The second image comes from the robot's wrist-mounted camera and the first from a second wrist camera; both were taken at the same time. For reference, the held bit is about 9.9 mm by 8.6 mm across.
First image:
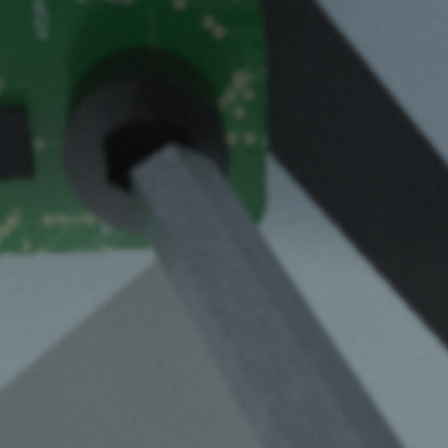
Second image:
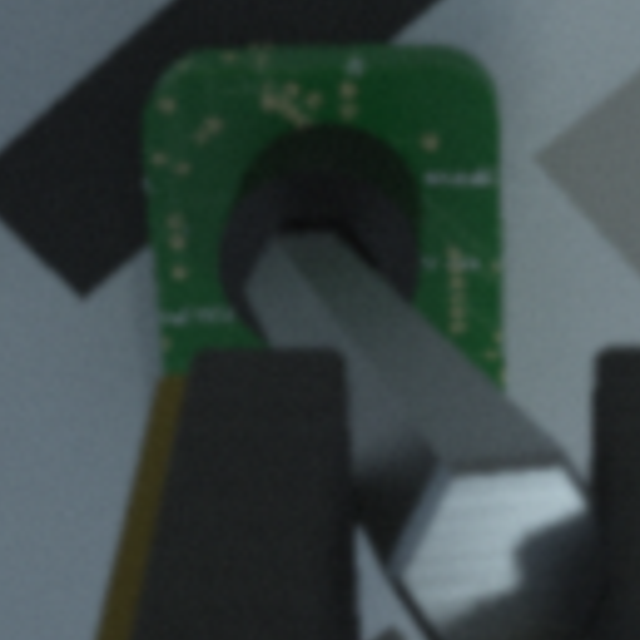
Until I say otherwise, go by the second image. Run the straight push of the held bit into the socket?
Not yet. Tilt the held bit's rear end 8° to the left and 18° away from the viewer, pivoting on its leading end. Move the held bit 1 mm to the right and 2 mm away from the viewer. Then push it straight in.
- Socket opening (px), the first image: (147, 158)
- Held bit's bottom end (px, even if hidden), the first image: (170, 182)
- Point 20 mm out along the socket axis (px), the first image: (150, 229)
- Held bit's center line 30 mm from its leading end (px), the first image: (278, 360)
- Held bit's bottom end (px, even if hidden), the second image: (303, 284)
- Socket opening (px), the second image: (318, 265)
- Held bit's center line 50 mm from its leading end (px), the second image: (398, 414)
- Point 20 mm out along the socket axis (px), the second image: (297, 370)
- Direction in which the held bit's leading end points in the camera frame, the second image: [-0.19, -0.02, 0.98]
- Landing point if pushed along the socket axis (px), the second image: (312, 242)
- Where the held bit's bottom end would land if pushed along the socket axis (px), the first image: (168, 153)
